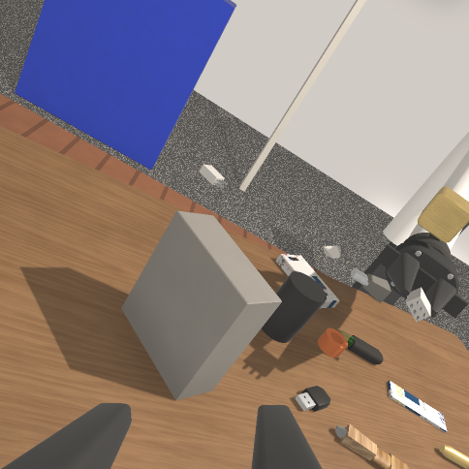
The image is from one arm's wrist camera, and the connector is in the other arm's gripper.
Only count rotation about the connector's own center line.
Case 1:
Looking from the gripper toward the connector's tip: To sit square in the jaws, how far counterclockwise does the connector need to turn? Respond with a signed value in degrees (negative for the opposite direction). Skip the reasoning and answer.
-26
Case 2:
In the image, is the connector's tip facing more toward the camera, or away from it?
toward
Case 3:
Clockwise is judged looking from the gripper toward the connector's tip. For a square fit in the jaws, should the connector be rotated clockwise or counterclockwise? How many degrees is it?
clockwise, 26°
